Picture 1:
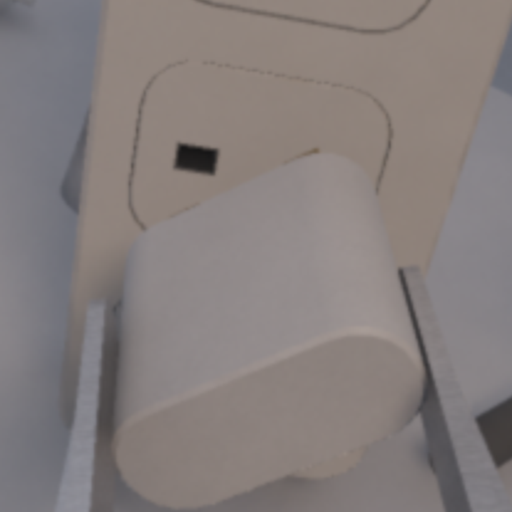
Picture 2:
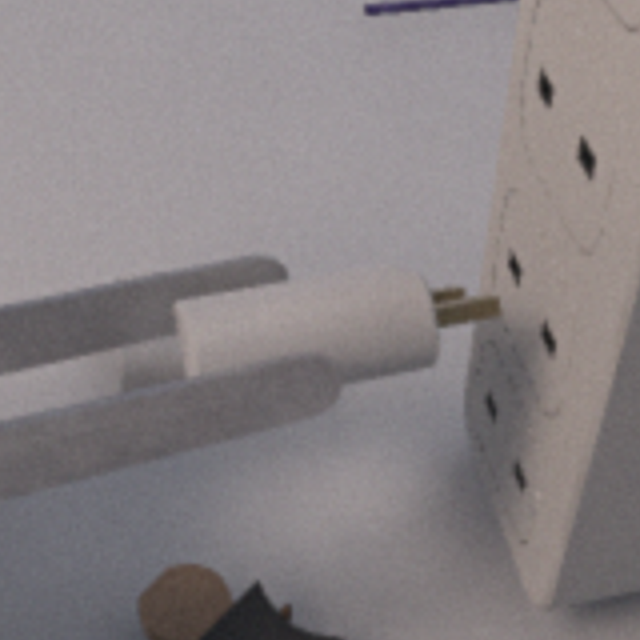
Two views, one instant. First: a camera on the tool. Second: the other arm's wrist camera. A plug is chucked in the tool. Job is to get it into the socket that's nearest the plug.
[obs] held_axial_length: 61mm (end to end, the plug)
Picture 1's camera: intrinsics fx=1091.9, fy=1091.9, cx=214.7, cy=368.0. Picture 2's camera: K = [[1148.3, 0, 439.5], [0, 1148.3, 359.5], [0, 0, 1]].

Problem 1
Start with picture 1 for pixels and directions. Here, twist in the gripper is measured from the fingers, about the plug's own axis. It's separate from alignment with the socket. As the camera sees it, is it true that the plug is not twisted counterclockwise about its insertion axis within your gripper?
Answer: No
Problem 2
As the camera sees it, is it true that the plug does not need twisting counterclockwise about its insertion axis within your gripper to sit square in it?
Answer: Yes
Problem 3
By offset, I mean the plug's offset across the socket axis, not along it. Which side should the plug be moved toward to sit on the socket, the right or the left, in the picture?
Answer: right
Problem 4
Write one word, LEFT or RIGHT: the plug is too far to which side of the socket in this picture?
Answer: LEFT
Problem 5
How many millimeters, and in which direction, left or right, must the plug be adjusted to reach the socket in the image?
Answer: 1.9 mm, right
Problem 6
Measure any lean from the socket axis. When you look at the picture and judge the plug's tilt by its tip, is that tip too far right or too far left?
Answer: The tip is too far left.
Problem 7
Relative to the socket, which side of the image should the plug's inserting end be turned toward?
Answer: Right
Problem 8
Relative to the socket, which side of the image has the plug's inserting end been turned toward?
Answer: Left
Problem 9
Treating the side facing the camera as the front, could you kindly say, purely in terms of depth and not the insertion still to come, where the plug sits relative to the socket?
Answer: In front of it
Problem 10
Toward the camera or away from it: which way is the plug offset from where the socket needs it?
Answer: Toward
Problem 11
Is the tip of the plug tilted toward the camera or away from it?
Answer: toward
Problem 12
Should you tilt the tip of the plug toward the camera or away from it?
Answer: away
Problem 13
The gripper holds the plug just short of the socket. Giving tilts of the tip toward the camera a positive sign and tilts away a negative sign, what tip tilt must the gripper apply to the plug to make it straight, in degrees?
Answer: -2°
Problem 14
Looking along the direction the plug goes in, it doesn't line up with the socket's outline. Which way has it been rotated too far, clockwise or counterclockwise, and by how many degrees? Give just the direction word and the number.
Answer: counterclockwise 37
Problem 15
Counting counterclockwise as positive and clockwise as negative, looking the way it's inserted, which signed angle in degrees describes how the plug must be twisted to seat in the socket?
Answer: -37°
